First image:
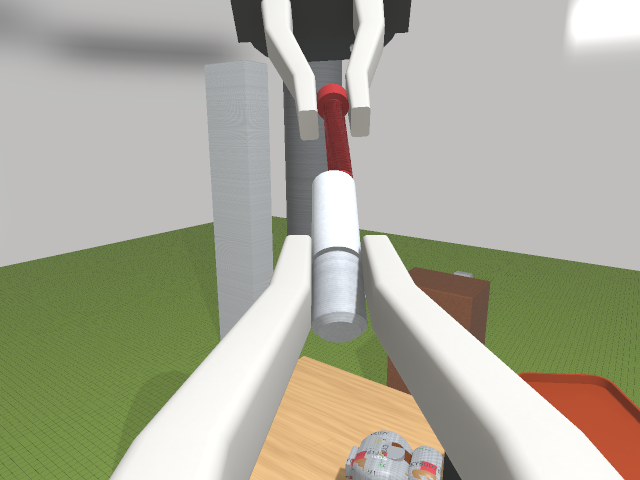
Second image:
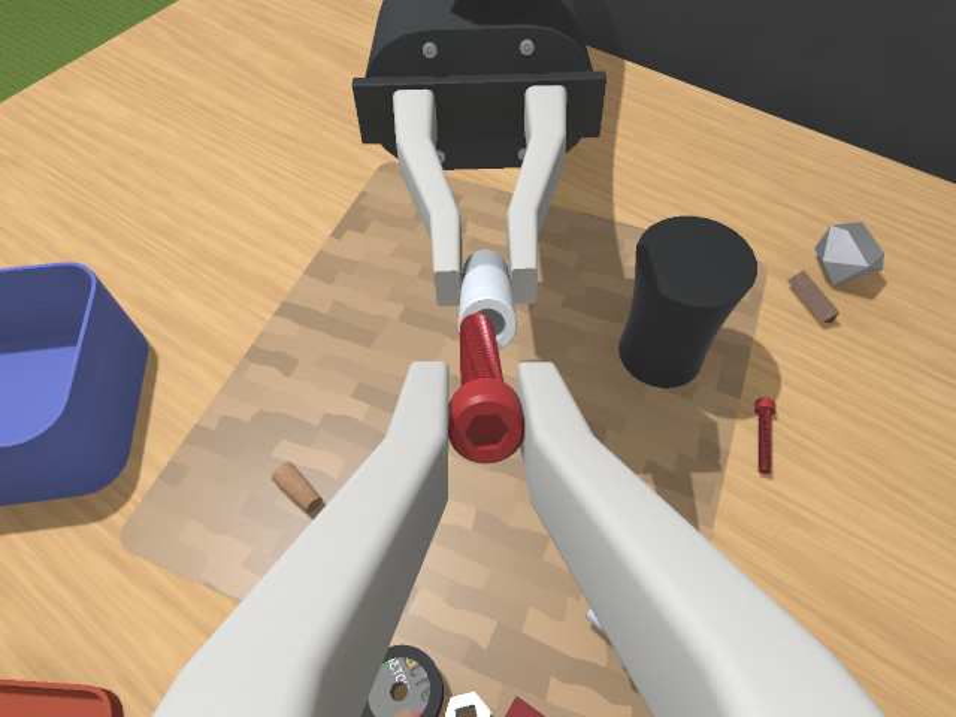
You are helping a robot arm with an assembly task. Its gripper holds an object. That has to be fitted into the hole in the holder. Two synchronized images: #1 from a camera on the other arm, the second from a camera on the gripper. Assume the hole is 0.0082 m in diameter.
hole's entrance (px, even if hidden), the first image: (333, 185)
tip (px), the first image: (341, 180)
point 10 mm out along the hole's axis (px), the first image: (332, 165)
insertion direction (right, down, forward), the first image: [0.02, 0.76, -0.65]
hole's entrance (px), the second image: (487, 325)
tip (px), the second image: (476, 328)
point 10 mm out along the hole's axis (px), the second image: (488, 340)
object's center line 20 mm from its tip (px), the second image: (480, 362)
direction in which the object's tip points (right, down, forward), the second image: [-0.05, -0.37, 0.93]
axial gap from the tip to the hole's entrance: 2.3 mm
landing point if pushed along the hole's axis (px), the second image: (476, 325)
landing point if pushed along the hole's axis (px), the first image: (341, 185)

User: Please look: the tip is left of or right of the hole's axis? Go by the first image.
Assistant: right

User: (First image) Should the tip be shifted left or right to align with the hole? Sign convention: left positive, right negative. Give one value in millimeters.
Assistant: 2.5

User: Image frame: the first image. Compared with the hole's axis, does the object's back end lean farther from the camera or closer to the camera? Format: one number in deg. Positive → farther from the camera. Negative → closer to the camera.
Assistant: 0

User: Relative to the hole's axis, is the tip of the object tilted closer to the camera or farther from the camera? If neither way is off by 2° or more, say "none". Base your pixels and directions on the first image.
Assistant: none

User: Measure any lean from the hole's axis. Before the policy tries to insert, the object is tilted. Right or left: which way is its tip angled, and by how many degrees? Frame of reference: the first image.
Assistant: Right, 2 degrees

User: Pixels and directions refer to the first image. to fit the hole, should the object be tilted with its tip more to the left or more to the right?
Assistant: left

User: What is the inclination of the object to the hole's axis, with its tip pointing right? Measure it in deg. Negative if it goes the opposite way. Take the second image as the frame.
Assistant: -2

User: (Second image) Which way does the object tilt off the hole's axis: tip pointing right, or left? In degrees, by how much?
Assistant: 2° left
